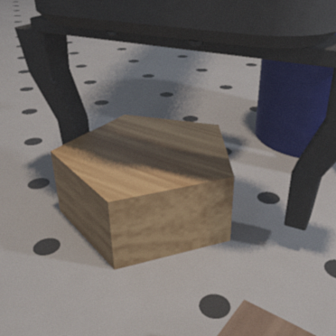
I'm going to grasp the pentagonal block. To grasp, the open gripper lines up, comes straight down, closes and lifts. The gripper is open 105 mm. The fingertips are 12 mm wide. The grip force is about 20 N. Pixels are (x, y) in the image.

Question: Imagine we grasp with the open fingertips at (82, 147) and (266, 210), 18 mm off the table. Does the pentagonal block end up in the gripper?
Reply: Yes.
